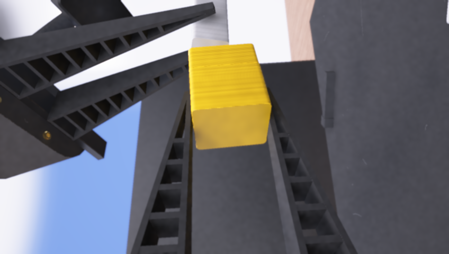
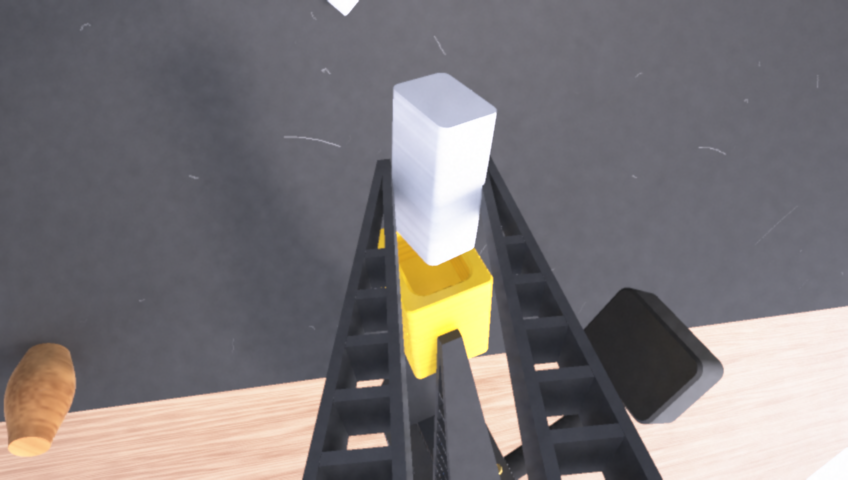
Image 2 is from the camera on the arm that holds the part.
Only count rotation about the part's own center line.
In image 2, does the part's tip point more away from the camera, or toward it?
away
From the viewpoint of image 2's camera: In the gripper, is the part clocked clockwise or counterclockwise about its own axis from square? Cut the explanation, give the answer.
counterclockwise
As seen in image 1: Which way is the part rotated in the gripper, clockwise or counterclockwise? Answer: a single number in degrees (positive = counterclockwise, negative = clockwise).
-30
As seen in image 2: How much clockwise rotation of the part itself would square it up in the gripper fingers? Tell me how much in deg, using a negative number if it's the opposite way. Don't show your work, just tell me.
30
